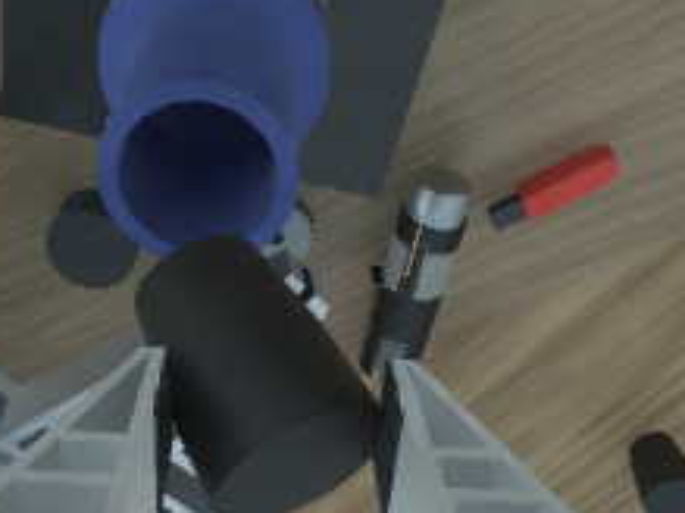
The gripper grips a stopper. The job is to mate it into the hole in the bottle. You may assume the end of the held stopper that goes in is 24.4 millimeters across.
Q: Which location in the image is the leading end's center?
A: [198, 285]

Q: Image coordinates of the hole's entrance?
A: [198, 180]

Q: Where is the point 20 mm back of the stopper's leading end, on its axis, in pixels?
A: [258, 391]

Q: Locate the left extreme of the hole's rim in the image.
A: [117, 166]

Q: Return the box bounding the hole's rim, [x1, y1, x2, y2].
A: [116, 101, 278, 250]

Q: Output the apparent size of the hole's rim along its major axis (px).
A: 163

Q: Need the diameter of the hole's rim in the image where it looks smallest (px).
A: 147

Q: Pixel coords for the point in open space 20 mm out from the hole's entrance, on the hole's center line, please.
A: [187, 249]

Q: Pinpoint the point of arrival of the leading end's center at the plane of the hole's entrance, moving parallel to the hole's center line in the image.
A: [206, 220]

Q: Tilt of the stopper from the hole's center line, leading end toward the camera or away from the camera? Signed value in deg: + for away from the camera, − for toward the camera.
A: -14

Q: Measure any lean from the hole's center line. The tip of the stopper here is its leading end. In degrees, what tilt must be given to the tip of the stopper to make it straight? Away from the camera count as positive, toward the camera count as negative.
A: +14°

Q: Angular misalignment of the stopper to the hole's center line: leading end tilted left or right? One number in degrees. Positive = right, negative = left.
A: -30

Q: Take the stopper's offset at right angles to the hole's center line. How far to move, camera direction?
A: 6.7 mm toward the camera.

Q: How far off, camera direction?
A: 6.7 mm too far from the camera.
